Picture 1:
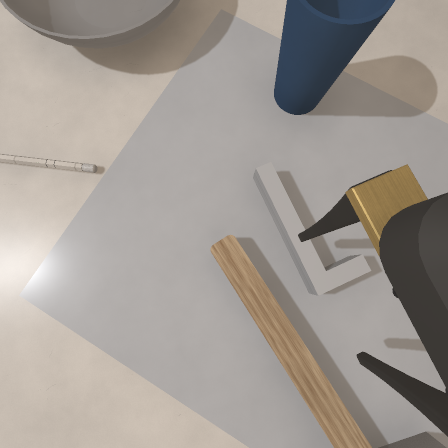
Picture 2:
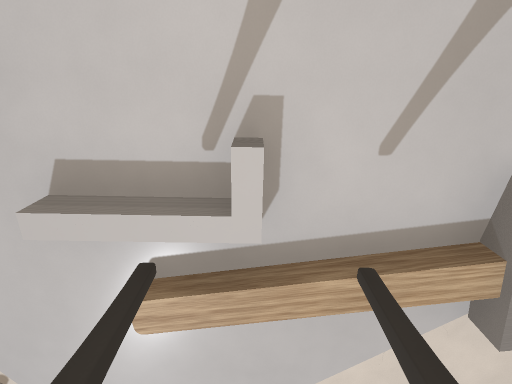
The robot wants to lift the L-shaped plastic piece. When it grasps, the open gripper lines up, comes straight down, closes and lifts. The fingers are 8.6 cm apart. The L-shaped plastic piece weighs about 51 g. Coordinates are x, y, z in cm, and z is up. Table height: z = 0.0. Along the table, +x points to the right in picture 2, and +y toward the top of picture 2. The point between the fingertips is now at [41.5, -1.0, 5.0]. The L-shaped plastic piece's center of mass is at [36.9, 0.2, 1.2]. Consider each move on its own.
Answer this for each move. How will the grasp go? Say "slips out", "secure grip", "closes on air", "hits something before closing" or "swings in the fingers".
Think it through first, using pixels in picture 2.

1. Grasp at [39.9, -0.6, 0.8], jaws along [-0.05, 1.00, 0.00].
Open fingertips: [221, 140] and [234, 282]
Their height above the table: 0.8 cm
Way in: a finger hits the hammer at [229, 295].
Answer: hits something before closing

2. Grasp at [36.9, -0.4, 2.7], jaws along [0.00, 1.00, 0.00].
Open fingertips: [151, 144] and [171, 301]
Their height above the table: 2.7 cm
Way in: clear.
Between the pads: nothing. They close 0.3 cm short of it.
Answer: closes on air

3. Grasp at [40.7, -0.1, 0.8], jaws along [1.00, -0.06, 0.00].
Open fingertips: [164, 205] and [320, 213]
Their height above the table: 0.8 cm
Way in: a finger hits the L-shaped plastic piece at [143, 214].
Answer: hits something before closing

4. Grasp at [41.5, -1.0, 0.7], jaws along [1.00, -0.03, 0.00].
Open fingertips: [180, 222] and [332, 226]
Their height above the table: 0.7 cm
Way in: a finger hits the L-shaped plastic piece at [170, 232].
Answer: hits something before closing
